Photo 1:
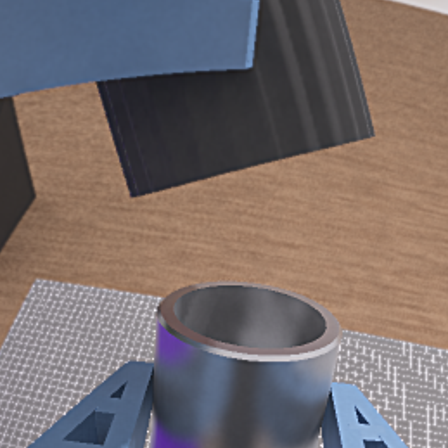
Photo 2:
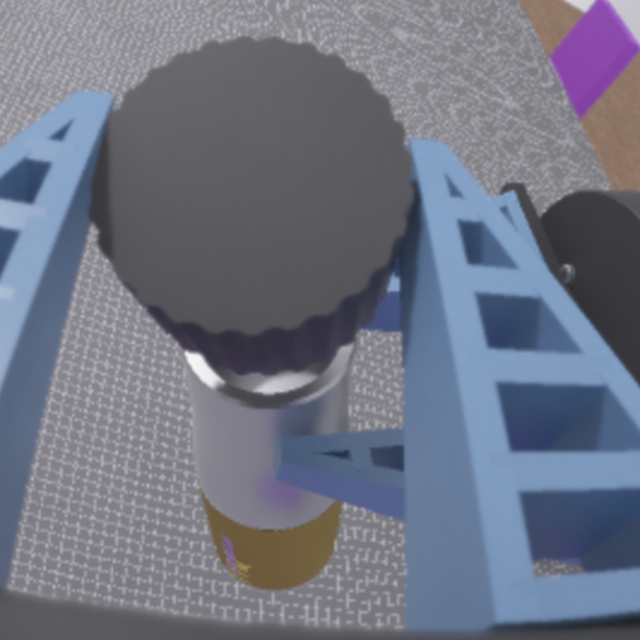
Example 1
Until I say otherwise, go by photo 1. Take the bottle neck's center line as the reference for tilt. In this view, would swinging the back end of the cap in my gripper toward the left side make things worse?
Yes
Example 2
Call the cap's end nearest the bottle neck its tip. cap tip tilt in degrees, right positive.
22
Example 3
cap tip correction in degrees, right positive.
-22
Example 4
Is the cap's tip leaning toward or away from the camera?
It's leaning toward the camera.
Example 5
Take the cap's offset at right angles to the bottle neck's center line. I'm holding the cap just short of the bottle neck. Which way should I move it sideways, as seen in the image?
Right.
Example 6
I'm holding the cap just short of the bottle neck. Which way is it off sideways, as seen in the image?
Left.
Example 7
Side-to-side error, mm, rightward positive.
-2.8 mm
